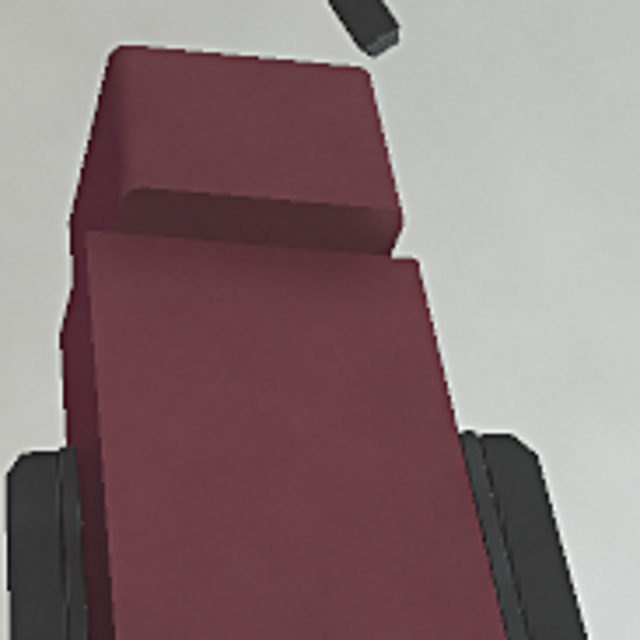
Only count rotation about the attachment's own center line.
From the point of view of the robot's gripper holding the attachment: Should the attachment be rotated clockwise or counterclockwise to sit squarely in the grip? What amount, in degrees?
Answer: 10 deg counterclockwise
